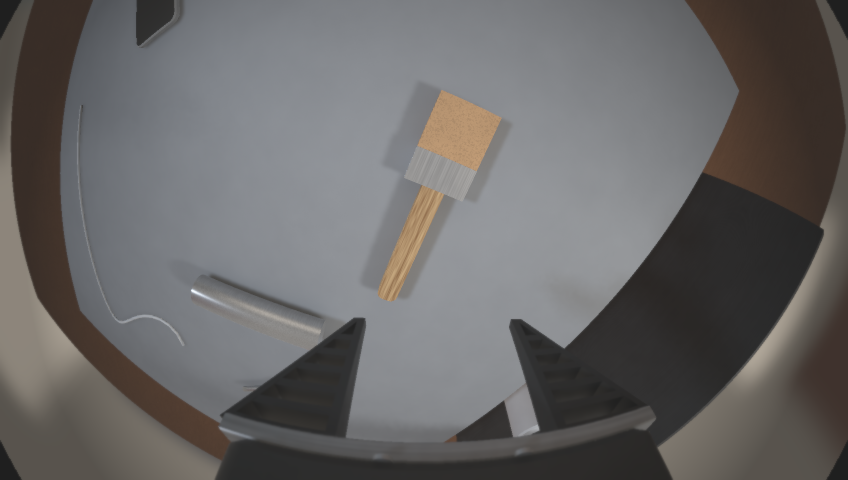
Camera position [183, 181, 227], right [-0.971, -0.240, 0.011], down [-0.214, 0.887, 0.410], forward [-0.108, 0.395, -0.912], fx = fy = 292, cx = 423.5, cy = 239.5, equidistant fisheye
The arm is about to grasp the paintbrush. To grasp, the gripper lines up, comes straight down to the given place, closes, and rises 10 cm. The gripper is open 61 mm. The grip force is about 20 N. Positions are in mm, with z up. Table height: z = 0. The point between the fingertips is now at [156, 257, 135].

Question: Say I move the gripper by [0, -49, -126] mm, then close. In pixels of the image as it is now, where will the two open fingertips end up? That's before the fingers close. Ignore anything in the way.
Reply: [405, 157] and [485, 161]

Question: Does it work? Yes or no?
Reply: Yes

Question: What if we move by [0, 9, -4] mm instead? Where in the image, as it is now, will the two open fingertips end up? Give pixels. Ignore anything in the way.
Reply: [364, 330] and [500, 332]

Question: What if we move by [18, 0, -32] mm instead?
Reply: [341, 273] and [461, 277]
